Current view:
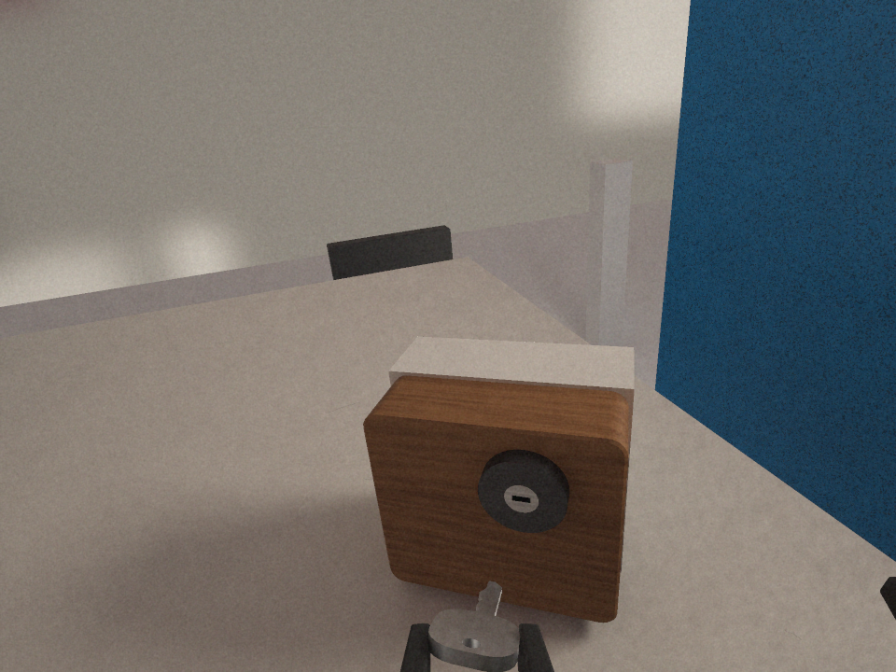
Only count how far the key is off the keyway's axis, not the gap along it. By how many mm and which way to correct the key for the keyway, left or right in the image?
1.8 mm right
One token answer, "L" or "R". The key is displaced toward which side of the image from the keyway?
L
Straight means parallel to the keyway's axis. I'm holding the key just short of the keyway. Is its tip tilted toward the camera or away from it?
Away from the camera.
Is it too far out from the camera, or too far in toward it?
Too far in toward the camera, 1.7 mm.
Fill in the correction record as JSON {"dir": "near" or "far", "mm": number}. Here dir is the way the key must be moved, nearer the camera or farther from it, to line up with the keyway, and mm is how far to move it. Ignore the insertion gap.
{"dir": "far", "mm": 1.7}
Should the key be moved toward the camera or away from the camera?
away from the camera
